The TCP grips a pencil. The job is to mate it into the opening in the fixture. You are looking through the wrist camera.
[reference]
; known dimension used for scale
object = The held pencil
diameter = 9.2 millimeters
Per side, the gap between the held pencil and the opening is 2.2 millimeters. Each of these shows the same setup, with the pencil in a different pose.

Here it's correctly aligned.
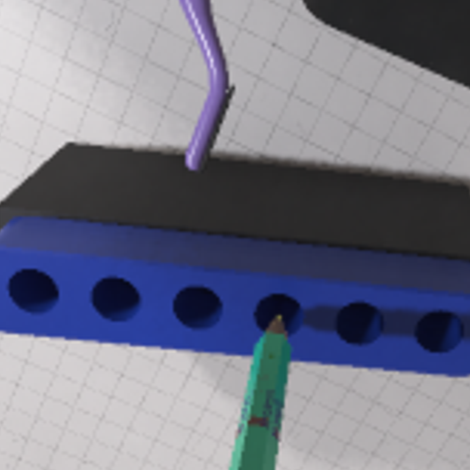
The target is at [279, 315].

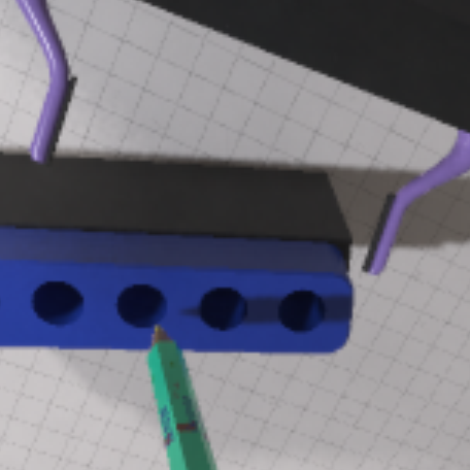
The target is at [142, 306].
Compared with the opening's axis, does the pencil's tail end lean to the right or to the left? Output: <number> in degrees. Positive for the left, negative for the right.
-9.4
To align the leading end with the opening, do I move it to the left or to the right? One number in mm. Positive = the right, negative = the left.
-4.9

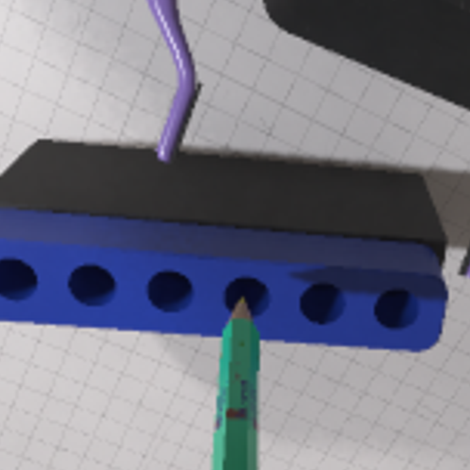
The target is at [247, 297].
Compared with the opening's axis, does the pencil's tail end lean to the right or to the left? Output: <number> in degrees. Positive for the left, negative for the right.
-3.2
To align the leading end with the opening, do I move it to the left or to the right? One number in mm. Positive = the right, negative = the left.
+1.2

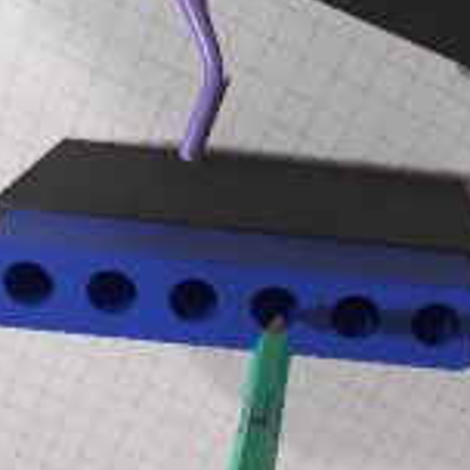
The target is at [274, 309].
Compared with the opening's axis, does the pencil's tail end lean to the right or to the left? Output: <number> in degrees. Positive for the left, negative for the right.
0.0
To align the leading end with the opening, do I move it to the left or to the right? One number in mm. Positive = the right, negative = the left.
-1.4

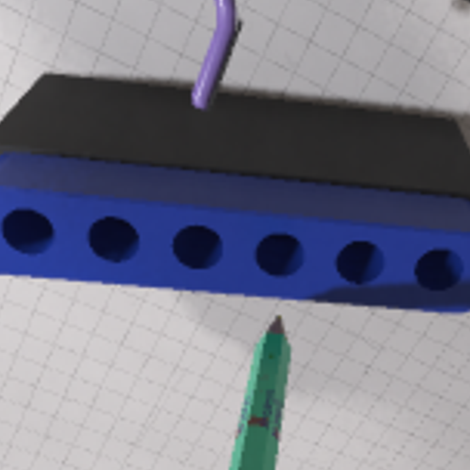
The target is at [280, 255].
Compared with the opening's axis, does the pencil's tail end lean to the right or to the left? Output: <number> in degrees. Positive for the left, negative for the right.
+3.6

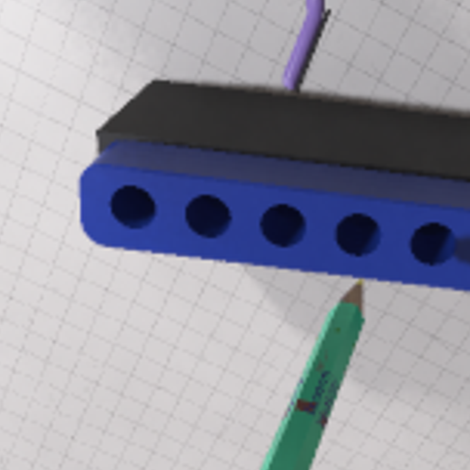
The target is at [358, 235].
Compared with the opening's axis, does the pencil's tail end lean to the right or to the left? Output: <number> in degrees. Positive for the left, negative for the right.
+9.1
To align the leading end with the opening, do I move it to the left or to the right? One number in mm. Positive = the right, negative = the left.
-2.2
